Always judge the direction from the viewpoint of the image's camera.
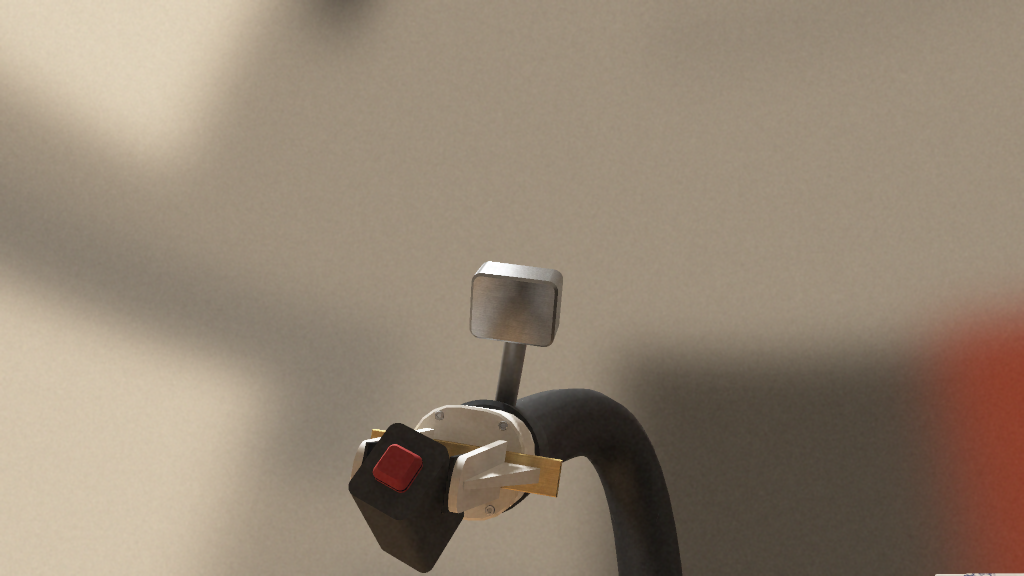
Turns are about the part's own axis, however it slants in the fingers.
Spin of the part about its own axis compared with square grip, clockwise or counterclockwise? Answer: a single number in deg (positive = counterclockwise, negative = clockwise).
-19
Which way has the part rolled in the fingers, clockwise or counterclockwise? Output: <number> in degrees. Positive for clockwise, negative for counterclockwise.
19
